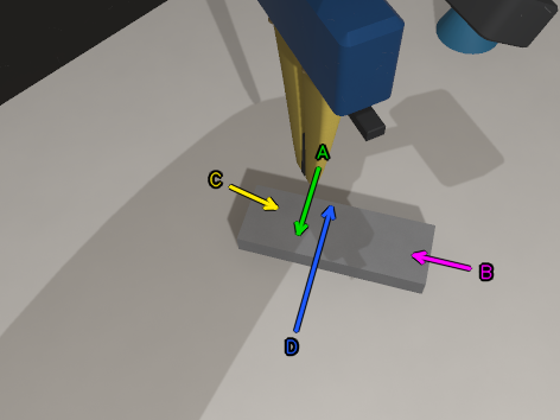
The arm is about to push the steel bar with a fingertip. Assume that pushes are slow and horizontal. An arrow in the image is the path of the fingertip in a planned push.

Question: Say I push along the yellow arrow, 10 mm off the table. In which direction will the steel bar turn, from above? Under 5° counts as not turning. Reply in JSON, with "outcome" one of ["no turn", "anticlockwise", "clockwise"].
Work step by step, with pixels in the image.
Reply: The push goes from (230, 186) to (275, 207).
In the image, it goes mostly right.
The center of mass is at (336, 237).
The push's line passes through the center of mass.
Pushing right, through the center of mass, slides it with almost no turn.
Answer: {"outcome": "no turn"}
